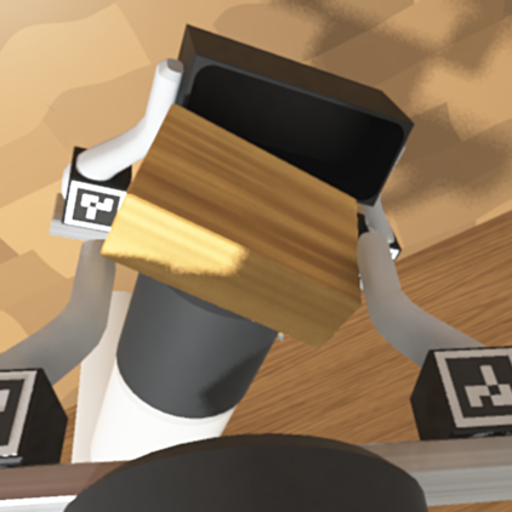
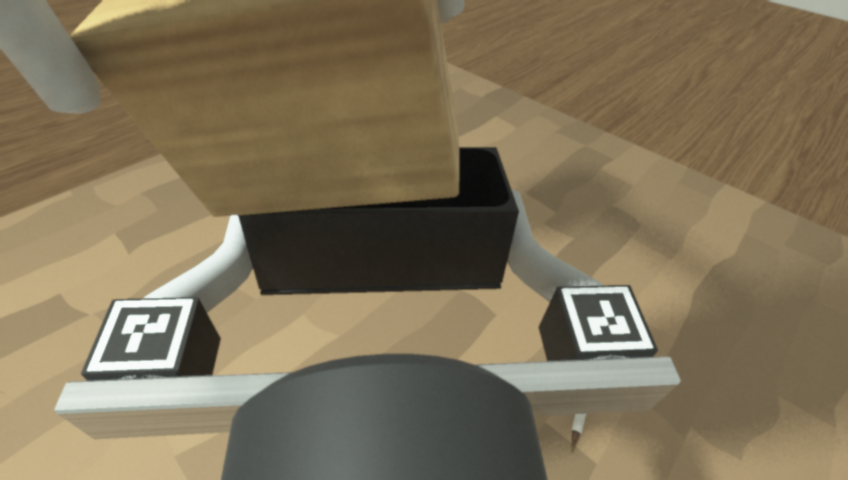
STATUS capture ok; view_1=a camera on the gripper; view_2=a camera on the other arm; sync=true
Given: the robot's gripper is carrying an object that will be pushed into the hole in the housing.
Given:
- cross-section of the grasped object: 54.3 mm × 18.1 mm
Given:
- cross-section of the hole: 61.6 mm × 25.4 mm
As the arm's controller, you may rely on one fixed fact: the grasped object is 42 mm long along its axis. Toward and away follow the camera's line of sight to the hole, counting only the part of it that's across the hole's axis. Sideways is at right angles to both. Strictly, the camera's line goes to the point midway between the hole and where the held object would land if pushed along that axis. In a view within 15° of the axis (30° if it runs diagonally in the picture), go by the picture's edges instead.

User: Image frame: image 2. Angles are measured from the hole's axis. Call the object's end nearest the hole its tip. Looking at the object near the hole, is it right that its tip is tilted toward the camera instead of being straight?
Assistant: No
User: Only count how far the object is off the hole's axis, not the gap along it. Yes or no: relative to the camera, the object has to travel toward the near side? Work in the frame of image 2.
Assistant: No
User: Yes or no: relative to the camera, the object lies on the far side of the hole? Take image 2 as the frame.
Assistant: No
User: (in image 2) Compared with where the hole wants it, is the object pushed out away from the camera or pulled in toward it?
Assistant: Pulled in
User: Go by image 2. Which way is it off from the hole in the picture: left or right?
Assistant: Left
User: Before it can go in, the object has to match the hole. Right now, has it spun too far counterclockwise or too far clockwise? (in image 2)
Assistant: clockwise
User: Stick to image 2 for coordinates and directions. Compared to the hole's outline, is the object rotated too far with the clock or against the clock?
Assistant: with
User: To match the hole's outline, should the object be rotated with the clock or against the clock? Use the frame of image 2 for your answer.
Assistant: against
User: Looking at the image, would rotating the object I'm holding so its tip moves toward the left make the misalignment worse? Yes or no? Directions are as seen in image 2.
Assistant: No
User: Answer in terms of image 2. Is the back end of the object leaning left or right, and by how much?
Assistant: Left, 14°
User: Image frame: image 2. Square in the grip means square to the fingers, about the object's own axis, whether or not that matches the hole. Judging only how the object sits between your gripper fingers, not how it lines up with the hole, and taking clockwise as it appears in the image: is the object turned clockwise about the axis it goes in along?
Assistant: Yes
